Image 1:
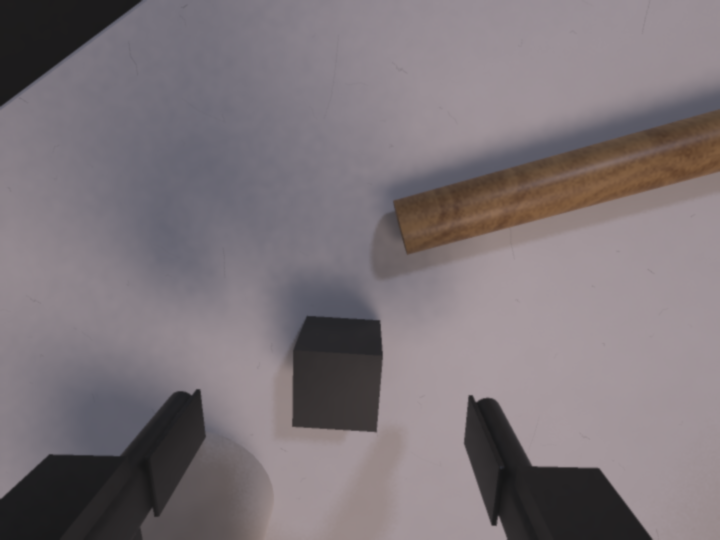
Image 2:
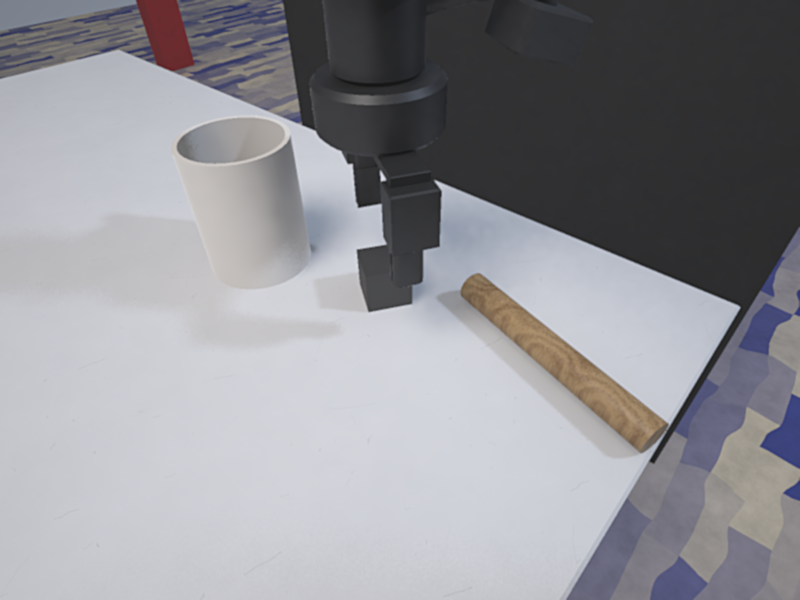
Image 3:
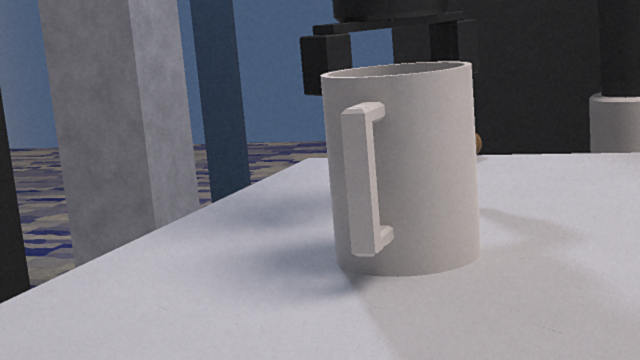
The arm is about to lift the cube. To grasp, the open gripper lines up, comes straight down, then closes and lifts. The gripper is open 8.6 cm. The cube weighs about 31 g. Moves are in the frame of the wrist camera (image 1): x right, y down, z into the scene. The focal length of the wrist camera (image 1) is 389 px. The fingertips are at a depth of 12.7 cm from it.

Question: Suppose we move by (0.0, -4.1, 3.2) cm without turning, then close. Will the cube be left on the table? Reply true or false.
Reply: true

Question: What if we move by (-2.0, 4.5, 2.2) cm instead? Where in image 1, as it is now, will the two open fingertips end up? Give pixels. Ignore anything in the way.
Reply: (175, 508) and (398, 514)

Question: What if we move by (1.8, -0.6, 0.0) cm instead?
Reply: (257, 394) and (520, 400)
